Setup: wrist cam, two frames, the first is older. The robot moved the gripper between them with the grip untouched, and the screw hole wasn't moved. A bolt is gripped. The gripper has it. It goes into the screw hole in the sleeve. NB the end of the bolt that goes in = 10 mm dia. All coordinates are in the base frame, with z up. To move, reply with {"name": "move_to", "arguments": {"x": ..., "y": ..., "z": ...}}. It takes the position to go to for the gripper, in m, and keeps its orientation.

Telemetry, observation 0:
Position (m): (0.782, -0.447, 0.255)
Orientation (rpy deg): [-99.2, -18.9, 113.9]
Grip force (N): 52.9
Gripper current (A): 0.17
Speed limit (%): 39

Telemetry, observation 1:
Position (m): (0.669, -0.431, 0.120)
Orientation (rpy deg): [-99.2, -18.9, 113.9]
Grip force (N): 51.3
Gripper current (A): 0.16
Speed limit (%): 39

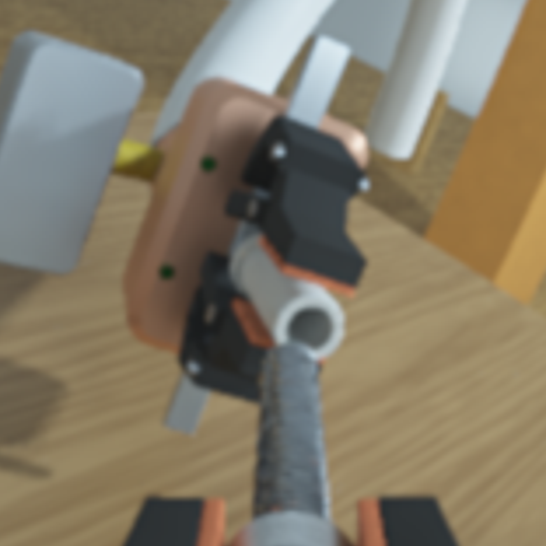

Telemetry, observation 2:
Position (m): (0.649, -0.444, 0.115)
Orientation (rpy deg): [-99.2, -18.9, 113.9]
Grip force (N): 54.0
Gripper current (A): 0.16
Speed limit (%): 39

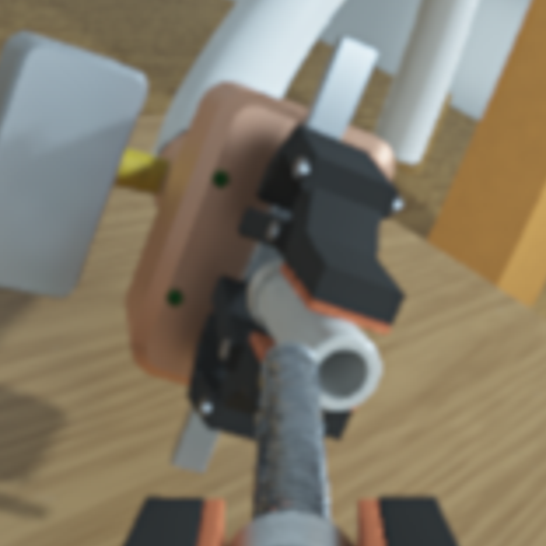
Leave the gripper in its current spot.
{"name": "move_to", "arguments": {"x": 0.649, "y": -0.444, "z": 0.115}}
